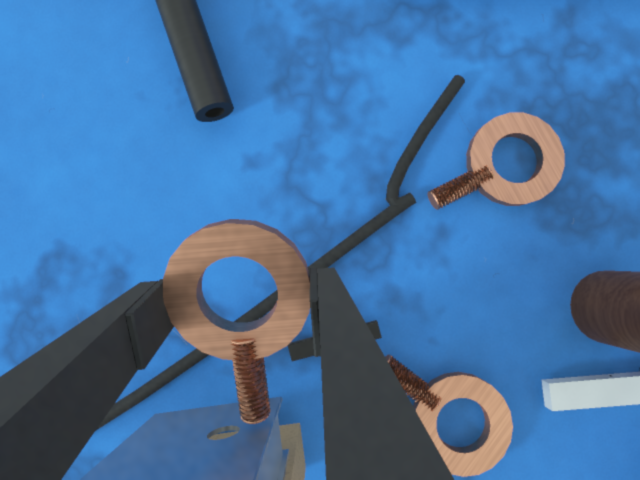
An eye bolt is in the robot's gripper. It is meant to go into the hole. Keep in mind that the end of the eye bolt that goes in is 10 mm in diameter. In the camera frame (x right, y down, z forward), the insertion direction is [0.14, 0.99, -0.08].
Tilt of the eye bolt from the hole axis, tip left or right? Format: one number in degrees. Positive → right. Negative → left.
1

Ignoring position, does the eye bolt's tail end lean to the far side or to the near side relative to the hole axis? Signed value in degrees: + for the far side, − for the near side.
-20
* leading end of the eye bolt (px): x=255, y=414
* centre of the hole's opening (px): x=223, y=432
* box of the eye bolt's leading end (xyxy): [240, 404, 270, 424]
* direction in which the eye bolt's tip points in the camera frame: [0.07, 0.96, 0.26]
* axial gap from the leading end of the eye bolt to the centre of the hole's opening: 3.7 mm
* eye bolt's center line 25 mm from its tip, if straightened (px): x=245, y=336
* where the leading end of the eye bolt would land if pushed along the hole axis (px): x=256, y=425
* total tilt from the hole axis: 20 degrees
